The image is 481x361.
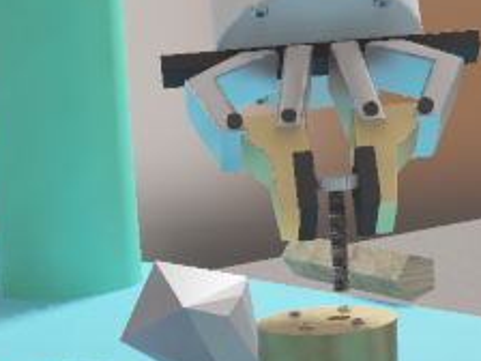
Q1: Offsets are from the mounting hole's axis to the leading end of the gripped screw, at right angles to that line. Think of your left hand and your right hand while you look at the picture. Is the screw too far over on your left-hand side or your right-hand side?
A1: It's too far over on the right-hand side.

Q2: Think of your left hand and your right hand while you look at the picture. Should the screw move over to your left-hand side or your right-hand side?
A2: It should move over to the left-hand side.

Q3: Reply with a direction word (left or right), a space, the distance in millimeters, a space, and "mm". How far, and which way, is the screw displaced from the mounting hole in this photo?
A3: right 1.1 mm
